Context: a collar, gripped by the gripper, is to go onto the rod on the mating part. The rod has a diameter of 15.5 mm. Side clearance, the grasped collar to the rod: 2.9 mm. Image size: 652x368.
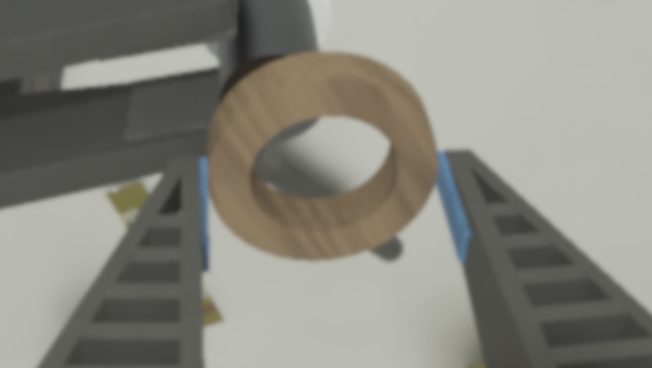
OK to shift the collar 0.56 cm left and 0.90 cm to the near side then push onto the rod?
Yes. It's already straight, so go ahead.
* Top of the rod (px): (273, 99)
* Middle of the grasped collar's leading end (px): (318, 143)
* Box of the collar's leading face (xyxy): [207, 50, 429, 226]
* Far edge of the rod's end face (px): (280, 141)
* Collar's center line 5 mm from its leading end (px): (322, 164)

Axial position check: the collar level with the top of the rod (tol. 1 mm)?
Yes
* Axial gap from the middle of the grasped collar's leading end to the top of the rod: 0.01 cm
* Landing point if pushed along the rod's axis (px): (318, 143)
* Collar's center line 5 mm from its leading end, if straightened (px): (322, 164)
